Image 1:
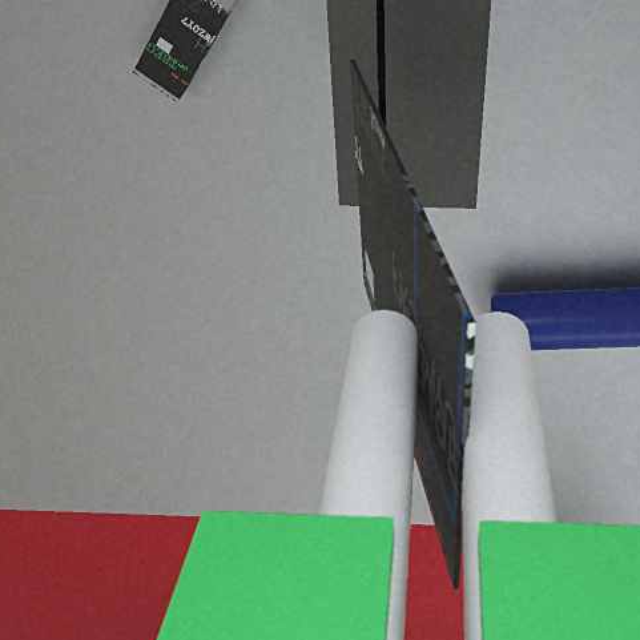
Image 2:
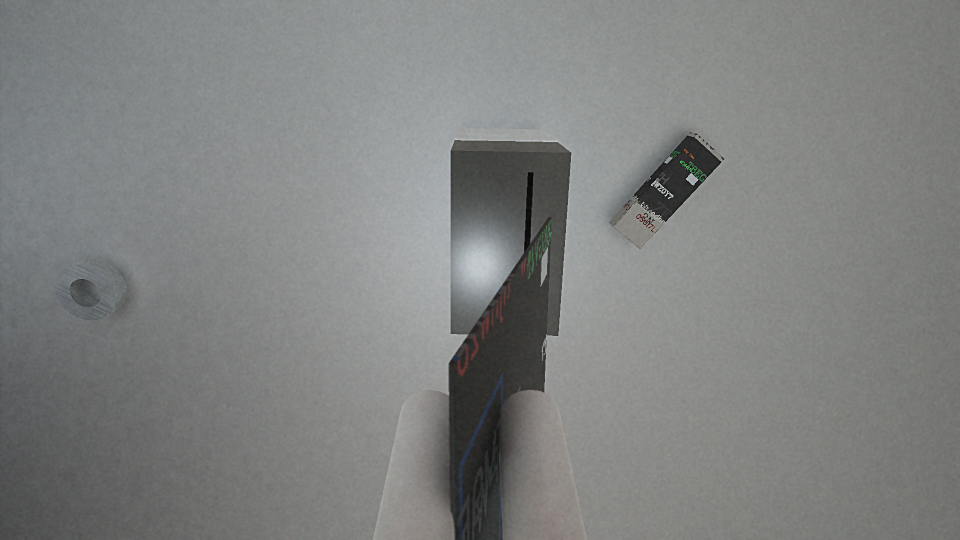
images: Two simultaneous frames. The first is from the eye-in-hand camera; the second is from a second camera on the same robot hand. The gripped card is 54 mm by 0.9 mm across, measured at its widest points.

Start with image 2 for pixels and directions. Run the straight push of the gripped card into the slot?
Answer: Not yet. Swing the gripped card's rear end 14° to the right and 6° away from the viewer, pivoting on its leading end. Shift the gripped card 2.2 mm toward the viewer. Then slide it straight in.
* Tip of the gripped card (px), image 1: [359, 183]
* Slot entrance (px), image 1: [381, 96]
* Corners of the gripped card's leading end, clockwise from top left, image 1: [350, 66], [354, 66], [367, 278], [363, 278]
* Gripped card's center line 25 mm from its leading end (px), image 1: [380, 242]
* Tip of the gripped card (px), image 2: [546, 312]
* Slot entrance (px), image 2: [527, 245]
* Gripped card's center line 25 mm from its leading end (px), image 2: [531, 350]
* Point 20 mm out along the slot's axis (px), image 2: [532, 262]
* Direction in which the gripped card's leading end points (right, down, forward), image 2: [0.26, -0.29, 0.92]
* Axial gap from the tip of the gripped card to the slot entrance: 58.0 mm
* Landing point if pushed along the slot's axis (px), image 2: [528, 251]
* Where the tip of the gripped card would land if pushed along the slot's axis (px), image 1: [379, 88]
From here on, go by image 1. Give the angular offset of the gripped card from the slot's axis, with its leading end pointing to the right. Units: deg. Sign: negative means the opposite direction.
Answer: -15
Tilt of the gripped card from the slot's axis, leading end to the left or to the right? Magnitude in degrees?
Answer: 15° left
